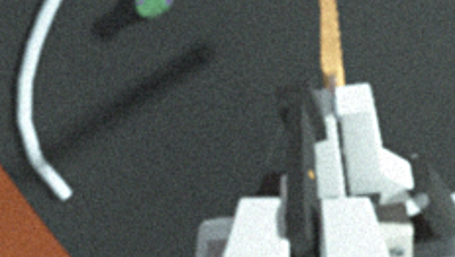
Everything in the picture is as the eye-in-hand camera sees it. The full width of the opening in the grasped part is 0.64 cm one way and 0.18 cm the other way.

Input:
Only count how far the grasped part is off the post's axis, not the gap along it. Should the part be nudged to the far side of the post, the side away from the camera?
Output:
Yes
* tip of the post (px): (335, 109)
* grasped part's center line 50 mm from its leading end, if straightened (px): (294, 227)

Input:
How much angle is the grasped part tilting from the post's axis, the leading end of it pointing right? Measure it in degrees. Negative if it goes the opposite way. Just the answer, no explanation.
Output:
-2
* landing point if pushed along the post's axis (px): (301, 106)

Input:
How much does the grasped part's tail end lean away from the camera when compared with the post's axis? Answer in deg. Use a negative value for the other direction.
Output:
-1

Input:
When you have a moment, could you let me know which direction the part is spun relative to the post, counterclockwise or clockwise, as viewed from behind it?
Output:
Counterclockwise
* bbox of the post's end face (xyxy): [330, 97, 339, 121]

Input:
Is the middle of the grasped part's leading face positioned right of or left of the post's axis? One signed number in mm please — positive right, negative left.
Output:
-8

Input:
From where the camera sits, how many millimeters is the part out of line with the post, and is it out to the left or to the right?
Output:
8 mm, to the left
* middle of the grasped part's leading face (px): (301, 107)
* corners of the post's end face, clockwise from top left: (330, 98), (336, 97), (339, 121), (333, 121)

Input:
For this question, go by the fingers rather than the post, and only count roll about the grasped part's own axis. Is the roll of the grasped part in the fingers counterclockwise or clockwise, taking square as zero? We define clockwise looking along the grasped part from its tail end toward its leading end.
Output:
counterclockwise
